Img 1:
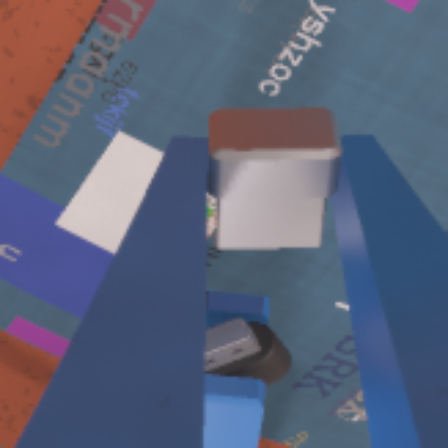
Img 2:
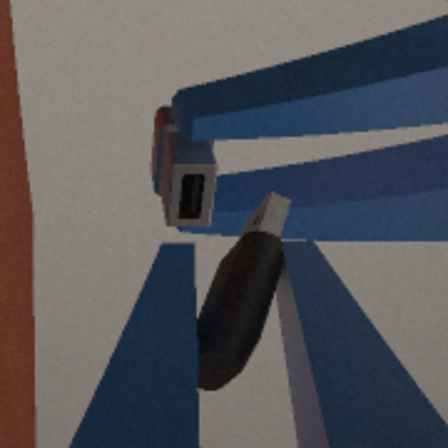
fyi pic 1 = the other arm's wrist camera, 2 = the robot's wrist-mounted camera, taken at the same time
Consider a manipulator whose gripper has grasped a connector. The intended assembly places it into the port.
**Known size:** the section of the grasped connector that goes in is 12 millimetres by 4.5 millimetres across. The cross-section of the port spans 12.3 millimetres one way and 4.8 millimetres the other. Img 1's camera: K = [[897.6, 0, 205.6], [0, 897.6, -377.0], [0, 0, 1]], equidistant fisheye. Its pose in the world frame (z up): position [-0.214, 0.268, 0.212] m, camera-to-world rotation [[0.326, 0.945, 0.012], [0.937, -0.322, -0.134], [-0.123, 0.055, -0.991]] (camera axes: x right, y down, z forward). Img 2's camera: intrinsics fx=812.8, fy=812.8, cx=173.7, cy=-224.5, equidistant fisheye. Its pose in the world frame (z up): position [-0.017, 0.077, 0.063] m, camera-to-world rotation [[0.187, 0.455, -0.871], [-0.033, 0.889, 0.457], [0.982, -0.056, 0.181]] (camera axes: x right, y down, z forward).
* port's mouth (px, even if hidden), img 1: (267, 229)
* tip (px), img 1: (212, 339)
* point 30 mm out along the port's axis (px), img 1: (259, 329)
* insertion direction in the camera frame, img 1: [0.01, -0.99, -0.14]
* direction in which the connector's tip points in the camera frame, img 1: [-0.22, -0.83, -0.51]
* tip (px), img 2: (268, 211)
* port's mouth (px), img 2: (191, 197)
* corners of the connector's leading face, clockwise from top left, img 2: (271, 190), (292, 199), (265, 231), (245, 222)
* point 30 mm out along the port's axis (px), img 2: (211, 289)
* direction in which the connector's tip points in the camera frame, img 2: [0.31, -0.30, 0.90]
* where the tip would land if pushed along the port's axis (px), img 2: (251, 163)
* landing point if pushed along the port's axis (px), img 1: (213, 280)

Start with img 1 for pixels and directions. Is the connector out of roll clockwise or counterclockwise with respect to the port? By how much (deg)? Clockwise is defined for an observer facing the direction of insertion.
18° clockwise

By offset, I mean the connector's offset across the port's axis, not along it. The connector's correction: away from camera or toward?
Away from the camera.

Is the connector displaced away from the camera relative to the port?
No

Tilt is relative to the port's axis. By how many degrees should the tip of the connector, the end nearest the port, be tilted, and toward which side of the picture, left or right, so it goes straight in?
12° to the right

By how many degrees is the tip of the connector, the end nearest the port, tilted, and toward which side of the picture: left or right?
12° to the left

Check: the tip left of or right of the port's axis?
left

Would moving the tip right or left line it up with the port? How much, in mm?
8.3 mm right

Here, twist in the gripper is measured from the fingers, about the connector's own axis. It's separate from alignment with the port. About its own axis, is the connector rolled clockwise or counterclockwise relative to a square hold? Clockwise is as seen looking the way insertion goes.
clockwise

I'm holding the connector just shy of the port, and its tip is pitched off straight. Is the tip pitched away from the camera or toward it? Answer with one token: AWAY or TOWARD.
TOWARD

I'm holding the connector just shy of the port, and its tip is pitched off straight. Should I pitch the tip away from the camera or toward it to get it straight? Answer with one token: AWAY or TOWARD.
AWAY

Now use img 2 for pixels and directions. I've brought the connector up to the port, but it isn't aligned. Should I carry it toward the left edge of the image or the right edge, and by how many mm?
The left edge, 14.1 mm
